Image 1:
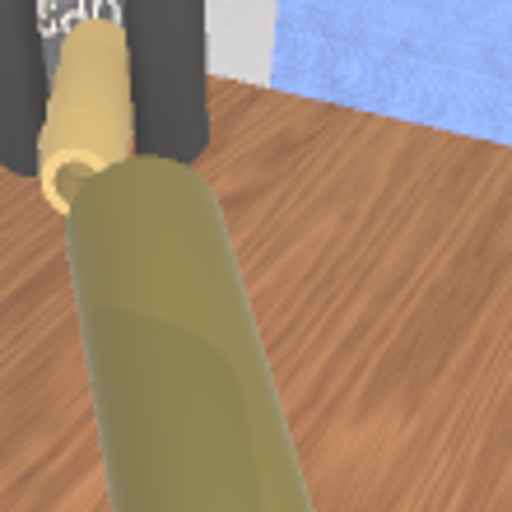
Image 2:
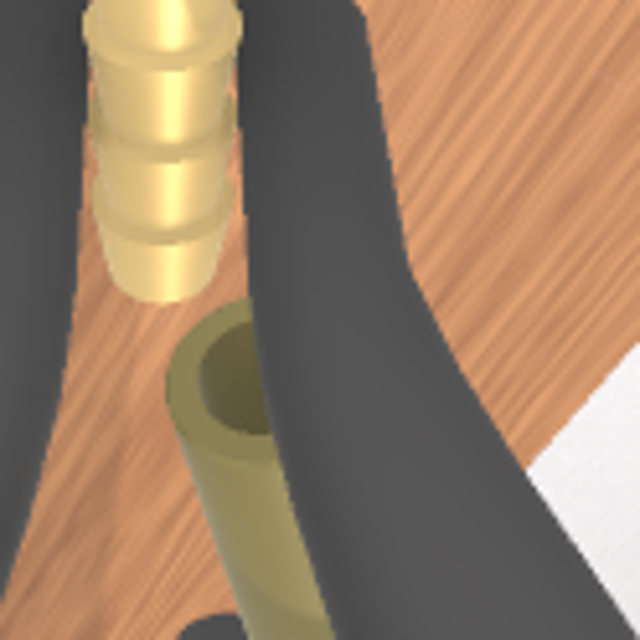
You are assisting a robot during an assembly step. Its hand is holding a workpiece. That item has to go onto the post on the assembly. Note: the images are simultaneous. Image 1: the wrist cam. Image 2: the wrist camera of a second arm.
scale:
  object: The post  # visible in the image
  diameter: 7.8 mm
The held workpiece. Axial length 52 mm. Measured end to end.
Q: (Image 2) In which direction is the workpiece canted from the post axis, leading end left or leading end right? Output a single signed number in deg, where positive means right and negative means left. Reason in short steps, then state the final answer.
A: Leading end at (263, 374)
30 mm back along its center line: (318, 592)
If it were straight, that would be at (243, 625)
The difference has a component of 74.5 px right
At about 13.27 px/mm, that's 74.5 / 13.27 = 5.6 mm
Its back end leans asin(5.6 / 30) = 11° that way, so its leading end points left
Final answer: -11
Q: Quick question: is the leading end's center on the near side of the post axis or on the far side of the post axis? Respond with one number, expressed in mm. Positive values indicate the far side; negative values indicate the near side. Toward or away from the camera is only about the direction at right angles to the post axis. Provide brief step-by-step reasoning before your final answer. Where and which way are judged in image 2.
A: Image 2: leading end at (263, 374), post at (162, 262)
Image 1: leading end at (144, 230), post at (77, 184)
Let g be the gap along the axis, d the offset away from image 2's camera, and s the offset to the right in image 2
s ≈ 6.2 mm
In image 2 it looks 6.7 mm out along the axis: 0.68 g - 0.73 d + 0.05 s = 6.7
In image 1 it looks 1.9 mm out along the axis: 0.47 g + 0.83 d - 0.3 s = 1.9
Solving: g = 8.9 mm, d = -0.5 mm
Final answer: -0.5
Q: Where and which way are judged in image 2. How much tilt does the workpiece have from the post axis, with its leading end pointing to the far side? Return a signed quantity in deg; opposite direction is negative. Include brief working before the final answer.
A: Leading end at (263, 374)
30 mm back along its center line: (318, 592)
If it were straight, that would be at (243, 625)
The difference has a component of 32.9 px to the far side
At about 12.55 px/mm, that's 32.9 / 12.55 = 2.6 mm
Its back end leans asin(2.6 / 30) = 5° that way, so its leading end points to the near side
Final answer: -5
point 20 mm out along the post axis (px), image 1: (51, 322)
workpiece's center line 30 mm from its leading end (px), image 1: (210, 507)
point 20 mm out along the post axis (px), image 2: (161, 468)
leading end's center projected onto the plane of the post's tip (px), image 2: (271, 274)
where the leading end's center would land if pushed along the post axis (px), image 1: (150, 173)
